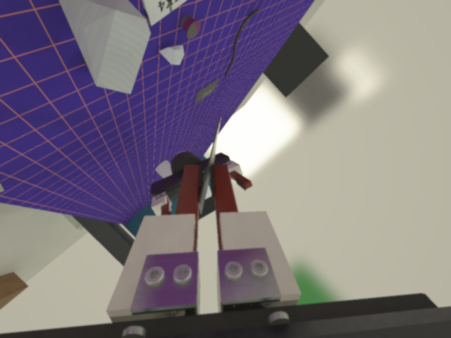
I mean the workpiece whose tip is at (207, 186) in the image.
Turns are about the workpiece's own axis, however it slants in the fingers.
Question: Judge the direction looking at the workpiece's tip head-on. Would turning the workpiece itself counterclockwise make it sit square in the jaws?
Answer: No
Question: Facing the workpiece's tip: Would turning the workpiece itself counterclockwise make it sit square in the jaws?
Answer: No
